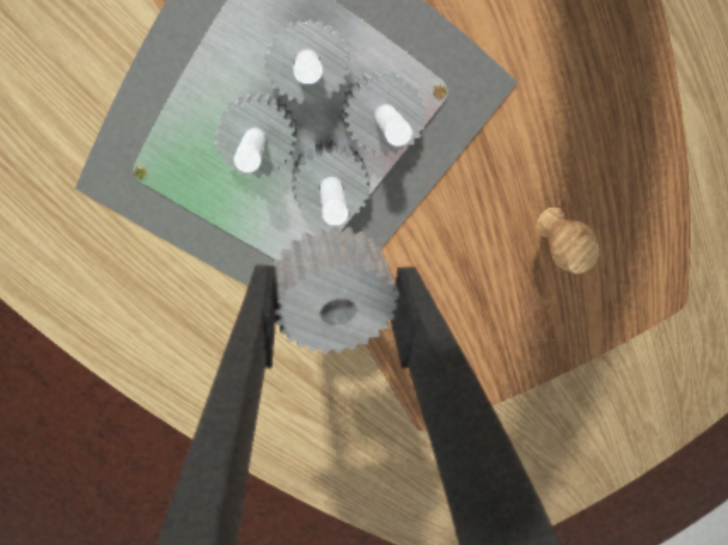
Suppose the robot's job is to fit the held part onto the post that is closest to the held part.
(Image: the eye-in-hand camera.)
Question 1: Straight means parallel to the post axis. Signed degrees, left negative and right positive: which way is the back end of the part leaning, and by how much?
+5°
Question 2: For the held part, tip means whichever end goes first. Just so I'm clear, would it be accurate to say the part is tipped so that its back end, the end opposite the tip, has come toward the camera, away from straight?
No
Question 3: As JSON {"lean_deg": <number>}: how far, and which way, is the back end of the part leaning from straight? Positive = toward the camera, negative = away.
{"lean_deg": -9}
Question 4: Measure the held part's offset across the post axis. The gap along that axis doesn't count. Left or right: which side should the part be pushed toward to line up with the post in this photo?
right
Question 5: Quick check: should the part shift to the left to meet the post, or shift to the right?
It should shift to the right.
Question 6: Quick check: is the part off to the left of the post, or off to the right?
It's off to the left.
